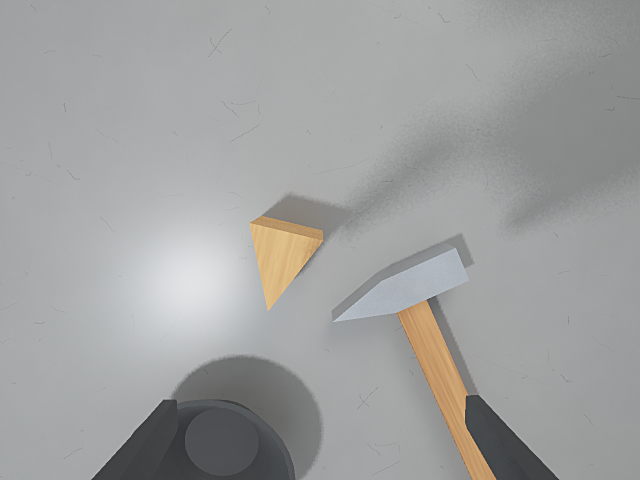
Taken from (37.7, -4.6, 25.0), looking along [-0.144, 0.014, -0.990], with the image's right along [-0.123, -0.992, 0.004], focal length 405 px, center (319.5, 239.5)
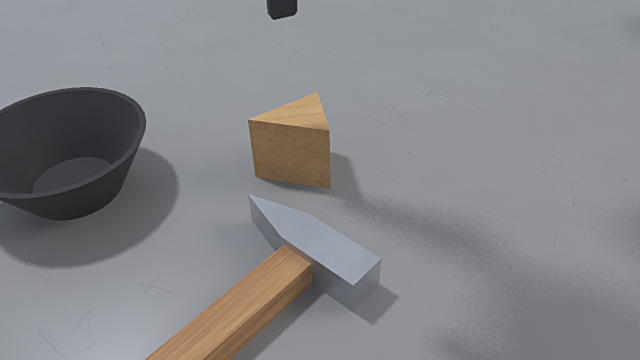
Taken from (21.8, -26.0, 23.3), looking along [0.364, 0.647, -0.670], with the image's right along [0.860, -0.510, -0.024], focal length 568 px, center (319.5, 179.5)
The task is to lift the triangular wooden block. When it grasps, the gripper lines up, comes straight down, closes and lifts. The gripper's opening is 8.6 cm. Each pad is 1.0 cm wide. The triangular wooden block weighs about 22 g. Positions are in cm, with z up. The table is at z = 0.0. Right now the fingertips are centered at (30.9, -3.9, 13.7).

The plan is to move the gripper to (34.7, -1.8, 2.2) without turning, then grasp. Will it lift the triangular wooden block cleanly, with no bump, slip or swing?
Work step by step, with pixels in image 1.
Open fingertips: (199, 241) and (351, 239)
Their height above the table: 2.2 cm
Way in: clear.
The fingers overlap it by 2.1 cm from their tips.
Width at the pads: 3.6 cm
Once gripped, the pads press on it about 5° from head-on.
Weight: about 22 g
Center of mass: (283, 251), 1.0 cm horizontally from the middle of where it's gripped
The pads can hold that.
Answer: Yes
